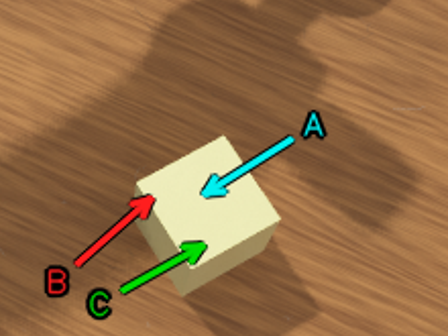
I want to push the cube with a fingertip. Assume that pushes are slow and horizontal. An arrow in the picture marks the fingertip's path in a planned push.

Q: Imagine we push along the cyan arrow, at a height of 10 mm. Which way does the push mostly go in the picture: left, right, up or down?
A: left

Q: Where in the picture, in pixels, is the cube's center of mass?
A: (202, 218)

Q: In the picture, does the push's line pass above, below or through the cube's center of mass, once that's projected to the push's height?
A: Above it

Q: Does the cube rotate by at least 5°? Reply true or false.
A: true
